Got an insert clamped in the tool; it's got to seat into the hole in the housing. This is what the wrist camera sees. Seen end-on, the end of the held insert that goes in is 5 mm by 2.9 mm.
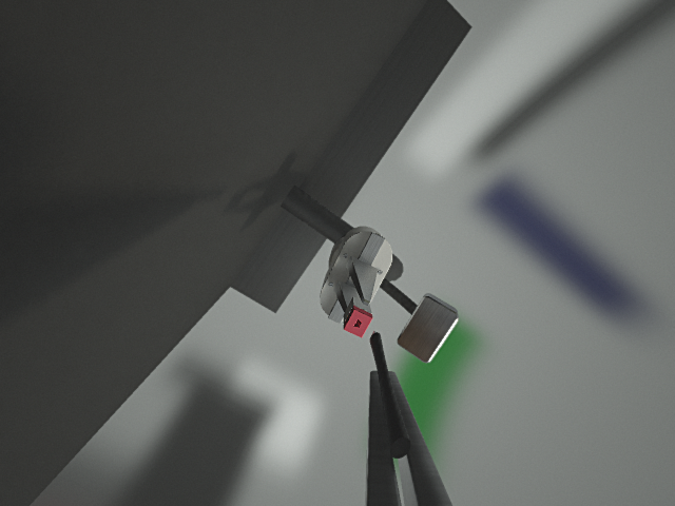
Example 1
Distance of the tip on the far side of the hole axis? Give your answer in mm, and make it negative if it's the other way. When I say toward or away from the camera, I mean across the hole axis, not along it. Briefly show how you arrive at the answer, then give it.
Tip at [374, 334], hole at [358, 323]
Gap along the axis ≈ 22.6 mm
Pushed straight in, it lands at [370, 316]
Its miss has a component of 5.6 px to the near side
Scale that way ≈ 1.48 px/mm
Offset = 5.6 / 1.48 = 3.8 mm
=> -3.8
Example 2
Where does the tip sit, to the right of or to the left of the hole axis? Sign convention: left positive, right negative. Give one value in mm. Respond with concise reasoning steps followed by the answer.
Tip at [374, 334], hole at [358, 323]
Gap along the axis ≈ 22.6 mm
Pushed straight in, it lands at [370, 316]
Its miss has a component of 13.2 px right
Scale that way ≈ 1.59 px/mm
Offset = 13.2 / 1.59 = 8.3 mm
=> -8.3
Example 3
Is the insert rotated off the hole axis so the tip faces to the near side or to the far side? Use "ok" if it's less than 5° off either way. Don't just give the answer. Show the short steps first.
If it were straight, the insert would be seen about 29° from end-on
It's seen about 29° from end-on
Its tail end leans 29 - 29 = 0°
=> ok
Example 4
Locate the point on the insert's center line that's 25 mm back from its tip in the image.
[380, 362]
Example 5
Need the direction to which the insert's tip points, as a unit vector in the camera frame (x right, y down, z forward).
[0.03, -0.19, 0.98]
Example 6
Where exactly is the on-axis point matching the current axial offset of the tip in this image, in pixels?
[360, 342]
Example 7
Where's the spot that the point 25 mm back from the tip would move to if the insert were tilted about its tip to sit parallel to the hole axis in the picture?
[380, 362]
